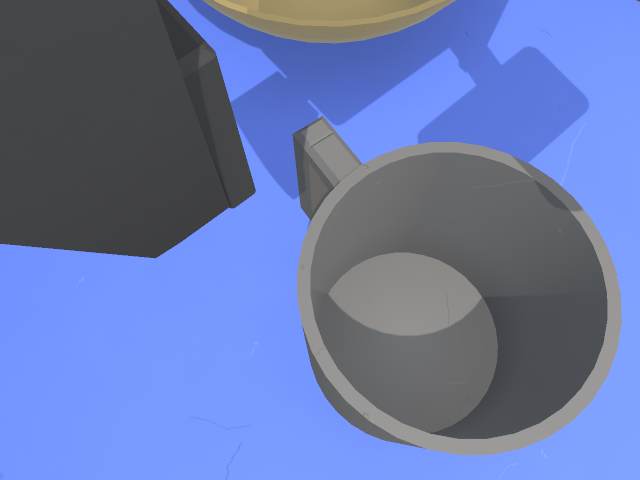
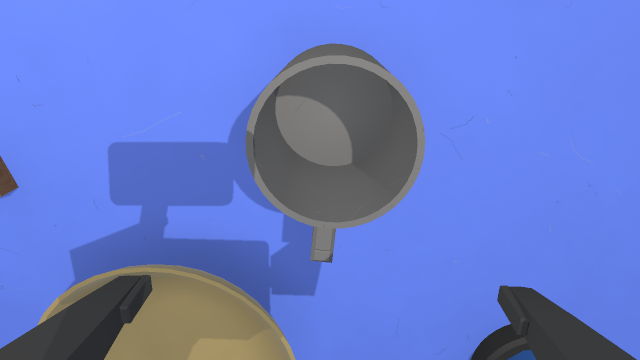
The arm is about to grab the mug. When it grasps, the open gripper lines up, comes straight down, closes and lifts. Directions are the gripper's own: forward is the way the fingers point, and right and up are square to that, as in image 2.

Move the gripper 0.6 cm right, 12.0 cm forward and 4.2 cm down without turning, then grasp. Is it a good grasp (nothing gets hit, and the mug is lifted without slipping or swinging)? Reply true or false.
true

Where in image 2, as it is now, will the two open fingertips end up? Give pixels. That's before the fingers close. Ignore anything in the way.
(252, 225) and (418, 229)

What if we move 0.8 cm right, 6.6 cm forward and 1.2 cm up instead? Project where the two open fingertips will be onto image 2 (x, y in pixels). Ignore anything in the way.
(231, 163) and (464, 169)

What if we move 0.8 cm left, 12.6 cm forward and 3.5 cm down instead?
(230, 209) and (394, 213)
